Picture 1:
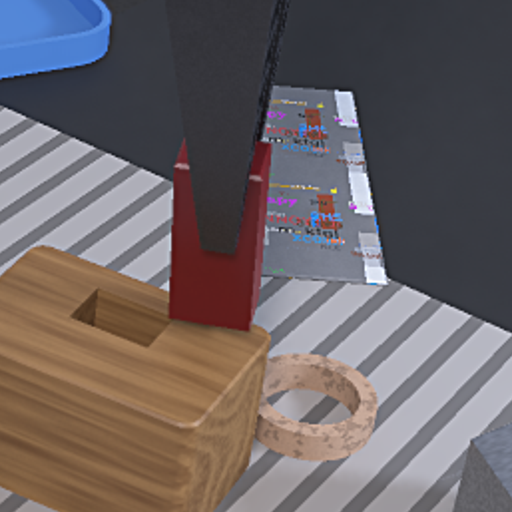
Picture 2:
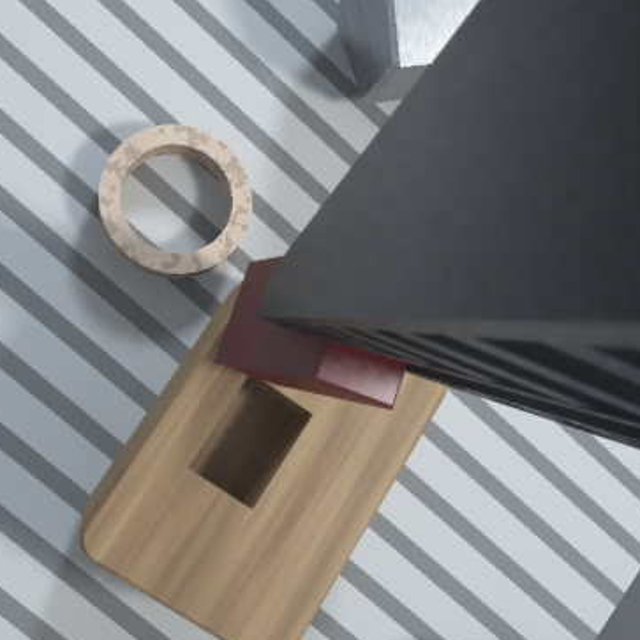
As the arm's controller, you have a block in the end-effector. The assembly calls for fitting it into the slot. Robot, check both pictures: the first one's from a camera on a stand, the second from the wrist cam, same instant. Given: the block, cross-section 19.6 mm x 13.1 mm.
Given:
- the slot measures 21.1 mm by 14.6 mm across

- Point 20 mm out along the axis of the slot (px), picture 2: x=273, y=445
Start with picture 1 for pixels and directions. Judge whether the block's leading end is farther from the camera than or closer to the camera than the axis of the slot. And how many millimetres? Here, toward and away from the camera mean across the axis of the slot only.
Farther, 2.9 mm
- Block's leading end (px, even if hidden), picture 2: x=262, y=324
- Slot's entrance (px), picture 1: x=122, y=317
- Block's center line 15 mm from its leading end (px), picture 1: x=217, y=261
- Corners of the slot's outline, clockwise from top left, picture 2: x=250, y=371, x=313, y=414, x=252, y=509, x=187, y=467
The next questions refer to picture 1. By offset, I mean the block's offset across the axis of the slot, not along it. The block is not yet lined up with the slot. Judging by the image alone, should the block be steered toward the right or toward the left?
Toward the left
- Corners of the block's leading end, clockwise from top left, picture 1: x=181, y=285, x=256, y=297, x=247, y=331, x=171, y=318
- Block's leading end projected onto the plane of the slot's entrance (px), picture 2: x=258, y=326
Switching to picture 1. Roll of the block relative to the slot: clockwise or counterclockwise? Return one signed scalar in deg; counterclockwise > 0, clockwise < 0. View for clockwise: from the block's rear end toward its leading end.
15
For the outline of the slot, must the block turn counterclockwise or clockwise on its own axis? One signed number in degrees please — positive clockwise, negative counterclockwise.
15
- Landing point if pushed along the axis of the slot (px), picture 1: x=212, y=322
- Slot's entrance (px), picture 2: x=251, y=440
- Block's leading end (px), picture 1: x=214, y=308
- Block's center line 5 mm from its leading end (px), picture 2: x=271, y=324
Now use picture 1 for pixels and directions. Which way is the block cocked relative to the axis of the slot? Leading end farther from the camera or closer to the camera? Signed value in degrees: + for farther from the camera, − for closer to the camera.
9
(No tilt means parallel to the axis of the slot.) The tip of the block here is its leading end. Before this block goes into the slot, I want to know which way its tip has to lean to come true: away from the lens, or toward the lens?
Toward the lens
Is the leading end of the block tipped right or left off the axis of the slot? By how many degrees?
Right, 4°
